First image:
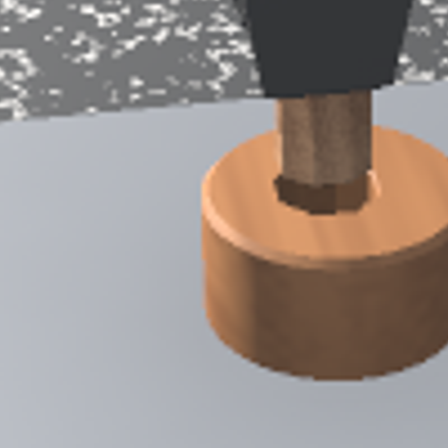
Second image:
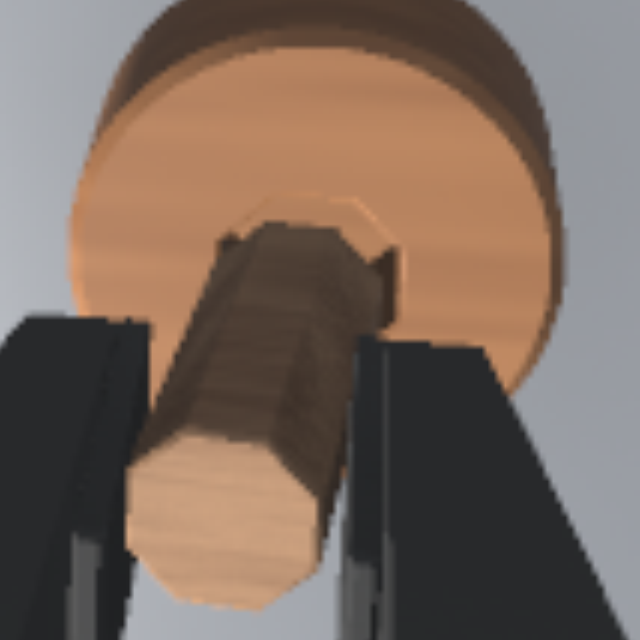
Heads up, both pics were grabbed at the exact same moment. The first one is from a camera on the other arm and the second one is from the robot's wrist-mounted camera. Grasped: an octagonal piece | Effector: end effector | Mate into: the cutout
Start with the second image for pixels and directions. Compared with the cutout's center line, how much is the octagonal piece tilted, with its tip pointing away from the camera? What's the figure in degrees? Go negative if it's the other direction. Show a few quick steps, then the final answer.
If it were straight, the octagonal piece would be seen about 25° from end-on
It's seen about 26° from end-on
Its rear end leans 26 - 25 = 1° away from the camera, so its tip points toward the camera
=> -1
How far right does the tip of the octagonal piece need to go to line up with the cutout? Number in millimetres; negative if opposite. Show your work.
Tip at (297, 299), cutout at (309, 282)
Gap along the axis ≈ 2.9 mm
Pushed straight in, it lands at (298, 283)
Its miss has a component of 10.8 px left
Scale that way ≈ 12.58 px/mm
Offset = 10.8 / 12.58 = 0.9 mm
=> +0.9
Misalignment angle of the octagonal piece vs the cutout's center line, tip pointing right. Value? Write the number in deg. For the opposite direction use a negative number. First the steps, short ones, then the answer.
Tip at (297, 299)
30 mm back along its center line: (234, 483)
If it were straight, that would be at (280, 485)
The difference has a component of 46.0 px left
At about 14.82 px/mm, that's 46.0 / 14.82 = 3.1 mm
Its rear end leans asin(3.1 / 30) = 6° that way, so its tip points right
=> +6
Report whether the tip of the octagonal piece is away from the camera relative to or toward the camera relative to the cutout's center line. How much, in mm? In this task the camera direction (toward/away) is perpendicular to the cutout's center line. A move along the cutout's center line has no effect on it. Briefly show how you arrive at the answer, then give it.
The second image: tip at (297, 299), cutout at (309, 282)
The first image: tip at (324, 166), cutout at (326, 186)
Let g be the gap along the axis, d the offset away from the second image's camera, and s the offset to the right in the second image
s ≈ -0.9 mm
In the second image it looks 1.4 mm out along the axis: 0.42 g + 0.91 d = 1.4
In the first image it looks 2.9 mm out along the axis: 0.85 g - 0.09 d - 0.53 s = 2.9
Solving: g = 2.9 mm, d = 0.2 mm
=> away, 0.2 mm
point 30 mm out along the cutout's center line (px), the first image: (327, 2)
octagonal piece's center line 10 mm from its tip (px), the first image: (322, 104)
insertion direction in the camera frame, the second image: [0.14, -0.37, 0.92]
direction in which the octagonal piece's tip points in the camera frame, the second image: [0.24, -0.37, 0.90]
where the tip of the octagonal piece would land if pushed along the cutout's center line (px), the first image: (324, 183)
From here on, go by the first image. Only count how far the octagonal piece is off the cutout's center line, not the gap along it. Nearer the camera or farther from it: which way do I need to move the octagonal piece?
Nearer the camera.
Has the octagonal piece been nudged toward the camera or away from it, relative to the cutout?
Away from it
